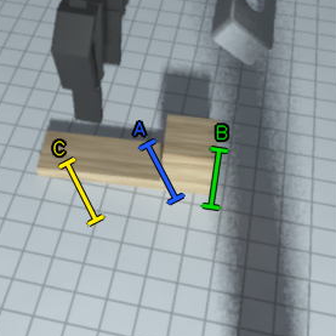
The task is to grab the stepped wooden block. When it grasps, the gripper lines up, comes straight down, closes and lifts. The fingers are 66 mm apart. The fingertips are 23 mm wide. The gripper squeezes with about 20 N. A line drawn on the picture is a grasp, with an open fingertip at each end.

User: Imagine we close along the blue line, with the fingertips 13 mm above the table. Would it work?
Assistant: No
